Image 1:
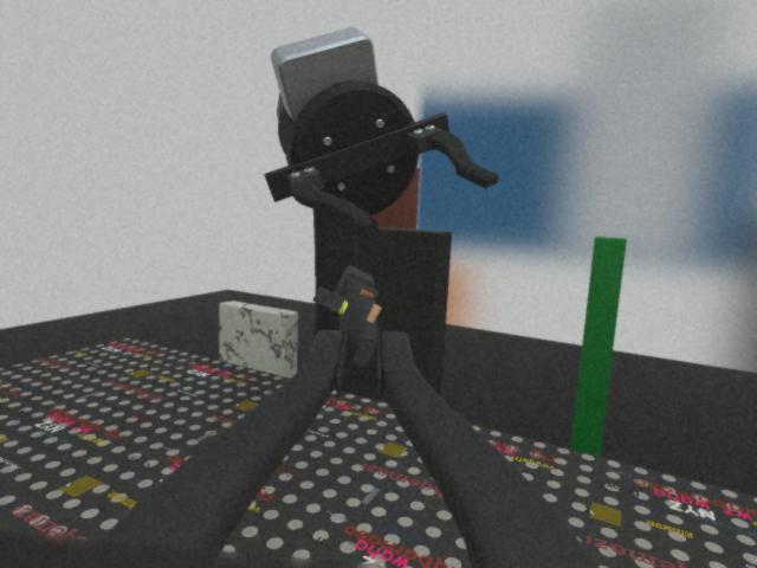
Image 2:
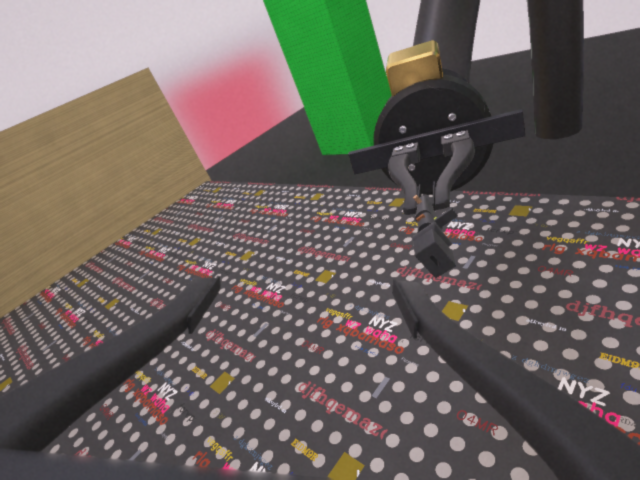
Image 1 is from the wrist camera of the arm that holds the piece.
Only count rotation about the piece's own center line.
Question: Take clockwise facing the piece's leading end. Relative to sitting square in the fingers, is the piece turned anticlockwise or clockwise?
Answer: anticlockwise

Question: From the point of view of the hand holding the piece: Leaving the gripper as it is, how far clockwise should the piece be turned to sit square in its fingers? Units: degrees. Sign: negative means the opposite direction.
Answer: -25.5

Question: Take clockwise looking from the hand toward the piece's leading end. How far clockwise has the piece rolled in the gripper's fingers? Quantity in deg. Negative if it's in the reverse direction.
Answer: 25.5
